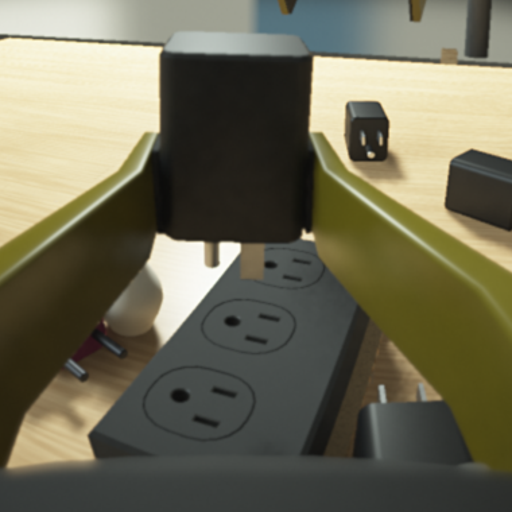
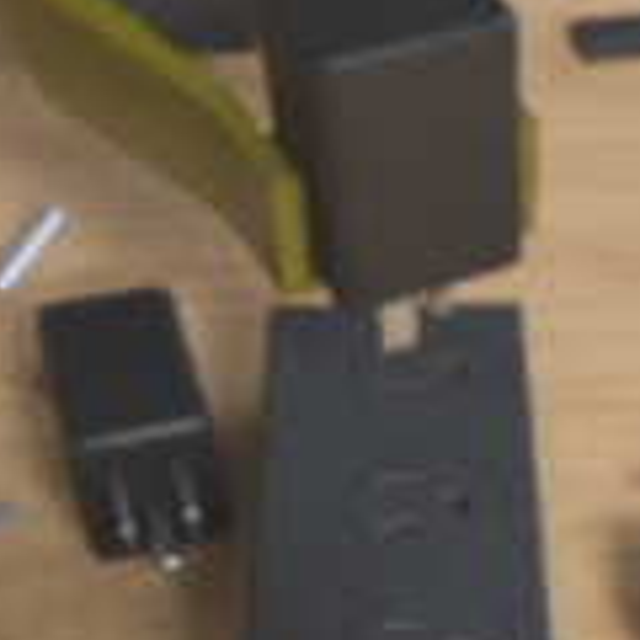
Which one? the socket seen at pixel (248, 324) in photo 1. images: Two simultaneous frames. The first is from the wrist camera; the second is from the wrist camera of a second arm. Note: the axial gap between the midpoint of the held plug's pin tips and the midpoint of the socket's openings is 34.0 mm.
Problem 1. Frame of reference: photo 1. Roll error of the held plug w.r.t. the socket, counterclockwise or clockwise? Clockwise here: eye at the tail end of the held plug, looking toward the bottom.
Counterclockwise
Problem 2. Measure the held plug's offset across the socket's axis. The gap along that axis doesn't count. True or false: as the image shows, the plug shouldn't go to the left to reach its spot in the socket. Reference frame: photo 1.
True
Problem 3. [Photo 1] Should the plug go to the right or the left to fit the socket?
It should go to the right.
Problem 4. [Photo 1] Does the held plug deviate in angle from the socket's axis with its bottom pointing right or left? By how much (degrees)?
2° left
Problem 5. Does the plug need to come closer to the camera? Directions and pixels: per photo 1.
No.
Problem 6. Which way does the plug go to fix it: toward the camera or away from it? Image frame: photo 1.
Away from the camera, 14.6 mm.
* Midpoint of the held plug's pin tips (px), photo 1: [232, 265]
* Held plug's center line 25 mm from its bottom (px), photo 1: [233, 187]
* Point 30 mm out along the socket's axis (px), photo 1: [247, 251]
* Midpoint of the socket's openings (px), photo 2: [427, 502]
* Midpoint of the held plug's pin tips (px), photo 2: [411, 317]
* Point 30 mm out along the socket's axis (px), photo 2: [423, 387]
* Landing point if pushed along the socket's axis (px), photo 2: [417, 449]
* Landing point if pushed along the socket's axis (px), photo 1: [236, 353]
